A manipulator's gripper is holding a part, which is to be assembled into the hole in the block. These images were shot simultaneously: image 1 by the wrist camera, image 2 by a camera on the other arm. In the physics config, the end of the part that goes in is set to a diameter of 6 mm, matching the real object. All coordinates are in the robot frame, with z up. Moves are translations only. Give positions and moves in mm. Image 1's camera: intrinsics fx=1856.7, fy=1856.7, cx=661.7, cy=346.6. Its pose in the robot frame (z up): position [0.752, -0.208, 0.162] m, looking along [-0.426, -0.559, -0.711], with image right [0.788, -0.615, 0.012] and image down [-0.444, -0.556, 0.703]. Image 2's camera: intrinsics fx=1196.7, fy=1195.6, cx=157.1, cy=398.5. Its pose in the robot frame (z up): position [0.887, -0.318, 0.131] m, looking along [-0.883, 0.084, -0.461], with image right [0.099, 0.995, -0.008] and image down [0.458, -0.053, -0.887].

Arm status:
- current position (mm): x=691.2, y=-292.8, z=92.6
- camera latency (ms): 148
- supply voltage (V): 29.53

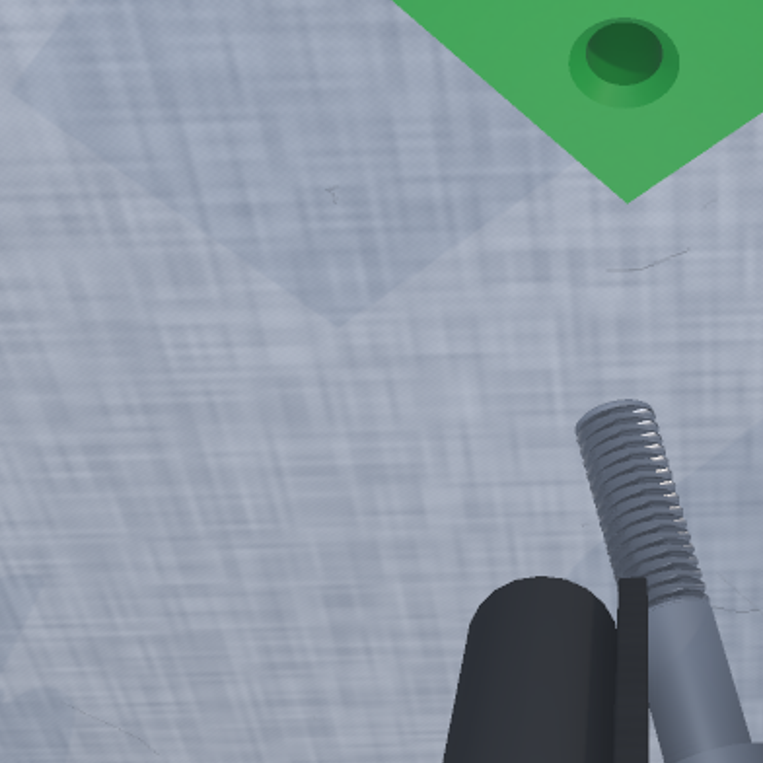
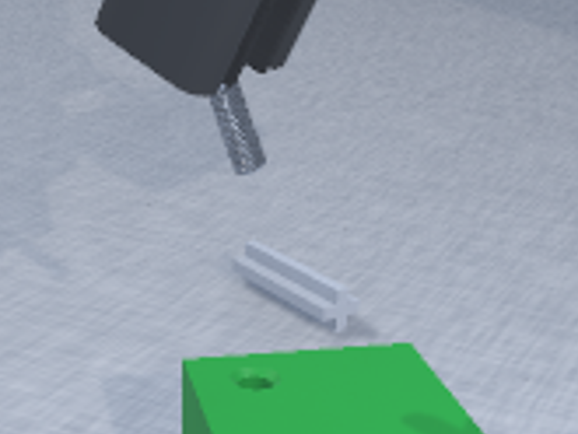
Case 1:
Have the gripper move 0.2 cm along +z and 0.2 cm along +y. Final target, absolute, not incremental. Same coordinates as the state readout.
x=691.2, y=-290.8, z=94.6
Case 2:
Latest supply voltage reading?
29.53 V
